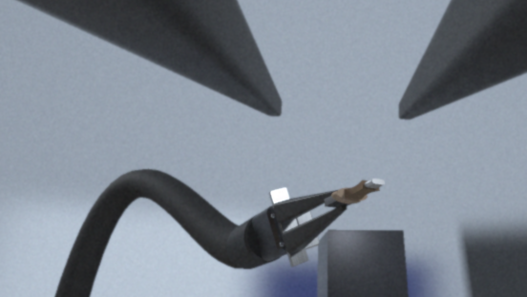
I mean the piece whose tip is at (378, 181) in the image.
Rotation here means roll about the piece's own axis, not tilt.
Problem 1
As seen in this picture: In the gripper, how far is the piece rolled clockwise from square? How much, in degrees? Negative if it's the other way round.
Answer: 20

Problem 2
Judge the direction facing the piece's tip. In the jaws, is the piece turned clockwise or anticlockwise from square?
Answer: clockwise

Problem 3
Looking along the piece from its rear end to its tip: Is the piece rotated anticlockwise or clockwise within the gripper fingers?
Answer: anticlockwise
